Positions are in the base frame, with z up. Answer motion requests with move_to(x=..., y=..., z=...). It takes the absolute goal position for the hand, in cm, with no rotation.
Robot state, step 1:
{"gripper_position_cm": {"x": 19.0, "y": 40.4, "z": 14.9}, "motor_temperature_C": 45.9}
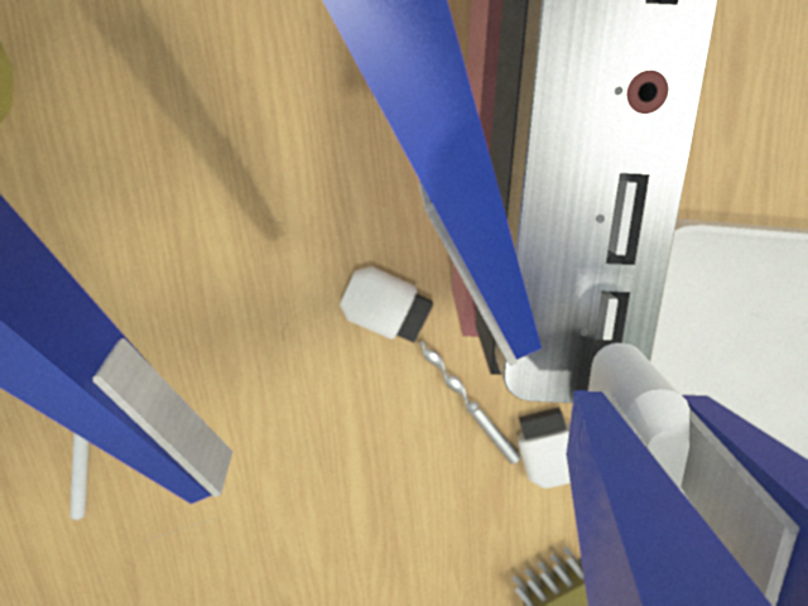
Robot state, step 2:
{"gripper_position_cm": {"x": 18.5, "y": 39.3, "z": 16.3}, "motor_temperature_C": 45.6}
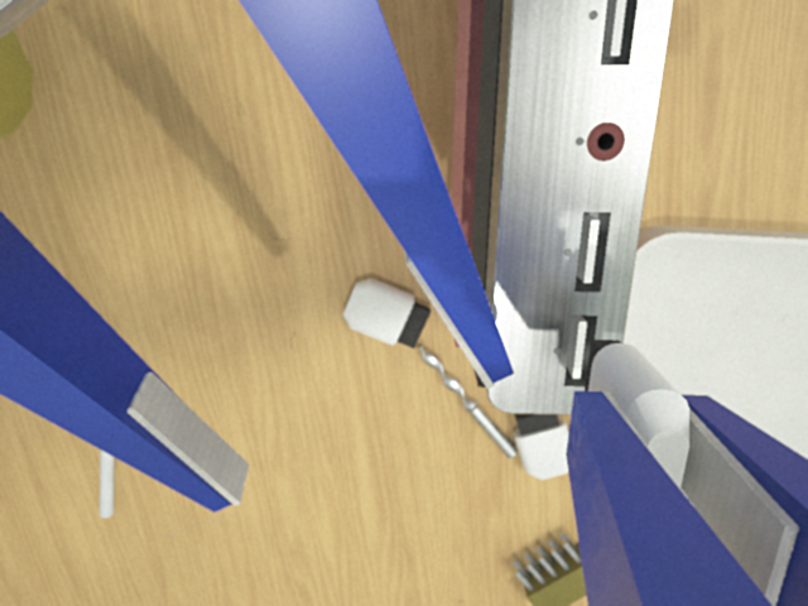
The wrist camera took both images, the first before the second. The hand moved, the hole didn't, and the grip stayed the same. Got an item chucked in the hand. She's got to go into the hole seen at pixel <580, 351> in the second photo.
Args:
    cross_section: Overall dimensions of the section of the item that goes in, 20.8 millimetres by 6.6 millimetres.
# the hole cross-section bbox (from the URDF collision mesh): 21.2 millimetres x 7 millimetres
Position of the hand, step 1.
{"x": 19.0, "y": 40.4, "z": 14.9}

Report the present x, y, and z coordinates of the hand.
{"x": 18.5, "y": 39.3, "z": 16.3}

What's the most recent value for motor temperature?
45.6 C

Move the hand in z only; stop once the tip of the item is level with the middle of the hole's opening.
move_to(x=18.5, y=39.3, z=14.6)
